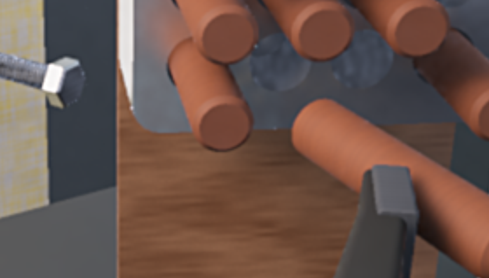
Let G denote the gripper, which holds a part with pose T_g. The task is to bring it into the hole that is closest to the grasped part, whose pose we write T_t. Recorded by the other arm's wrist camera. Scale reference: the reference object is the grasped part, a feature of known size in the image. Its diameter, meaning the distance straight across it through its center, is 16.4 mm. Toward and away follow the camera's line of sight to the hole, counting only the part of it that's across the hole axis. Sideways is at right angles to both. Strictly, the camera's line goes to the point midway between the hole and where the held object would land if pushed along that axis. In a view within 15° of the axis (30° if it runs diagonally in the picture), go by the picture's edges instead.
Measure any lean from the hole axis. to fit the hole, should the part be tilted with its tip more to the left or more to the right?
right

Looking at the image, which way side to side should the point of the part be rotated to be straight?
Right

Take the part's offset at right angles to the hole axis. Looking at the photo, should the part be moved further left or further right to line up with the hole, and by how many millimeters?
Further right, 0.8 mm

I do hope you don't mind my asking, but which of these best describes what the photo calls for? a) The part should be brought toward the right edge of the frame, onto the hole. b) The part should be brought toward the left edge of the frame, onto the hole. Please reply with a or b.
a

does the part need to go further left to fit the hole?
no

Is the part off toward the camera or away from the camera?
away from the camera
